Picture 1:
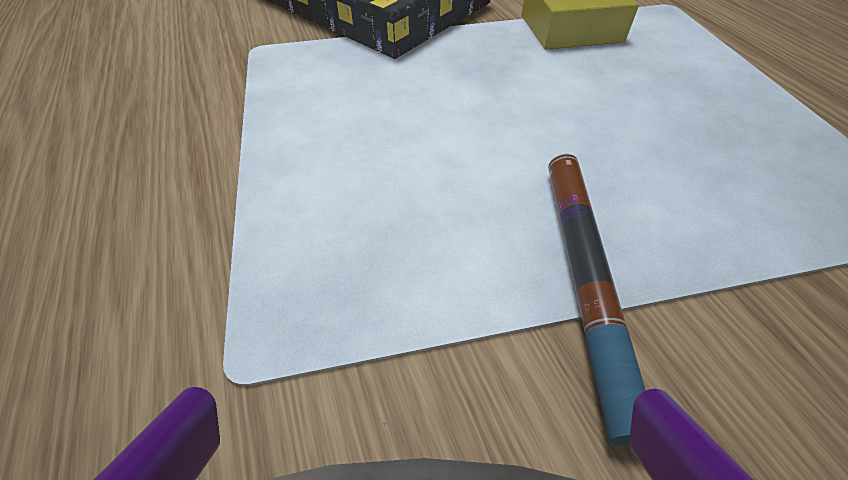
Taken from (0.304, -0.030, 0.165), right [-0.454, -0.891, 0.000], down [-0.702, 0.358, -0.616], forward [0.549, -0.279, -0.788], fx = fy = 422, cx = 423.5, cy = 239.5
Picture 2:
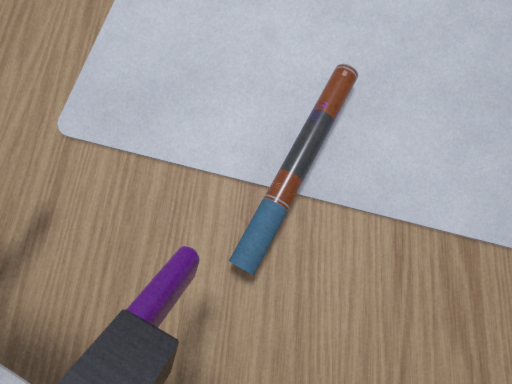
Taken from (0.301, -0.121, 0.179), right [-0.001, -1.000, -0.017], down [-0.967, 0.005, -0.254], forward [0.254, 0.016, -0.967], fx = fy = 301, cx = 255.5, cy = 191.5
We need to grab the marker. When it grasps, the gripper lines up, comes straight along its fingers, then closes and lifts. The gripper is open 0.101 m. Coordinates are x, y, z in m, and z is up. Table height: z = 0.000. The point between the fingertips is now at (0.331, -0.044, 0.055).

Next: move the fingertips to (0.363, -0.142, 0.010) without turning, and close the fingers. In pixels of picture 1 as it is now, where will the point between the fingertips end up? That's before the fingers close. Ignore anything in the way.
(590, 273)

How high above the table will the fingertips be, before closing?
0.010 m

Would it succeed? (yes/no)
yes

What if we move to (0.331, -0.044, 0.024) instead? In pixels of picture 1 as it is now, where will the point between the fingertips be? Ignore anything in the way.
(424, 447)

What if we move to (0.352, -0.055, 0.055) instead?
(426, 330)

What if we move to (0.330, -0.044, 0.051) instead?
(426, 427)

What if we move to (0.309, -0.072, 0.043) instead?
(558, 458)

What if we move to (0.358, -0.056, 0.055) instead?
(420, 311)
